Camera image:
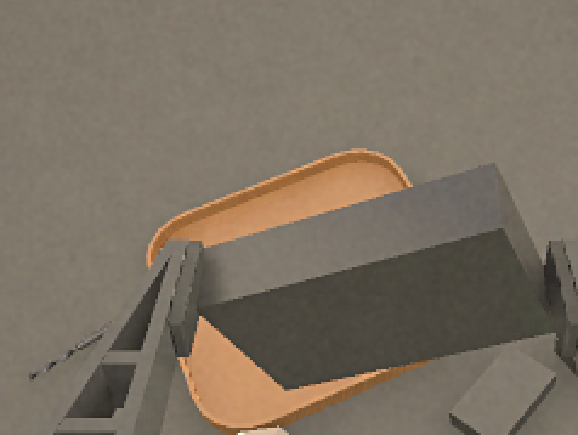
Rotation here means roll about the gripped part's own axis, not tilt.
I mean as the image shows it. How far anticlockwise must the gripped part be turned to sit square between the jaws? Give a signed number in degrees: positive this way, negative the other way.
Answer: -24
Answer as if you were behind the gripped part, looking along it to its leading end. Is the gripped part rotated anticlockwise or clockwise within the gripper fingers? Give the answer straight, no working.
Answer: anticlockwise
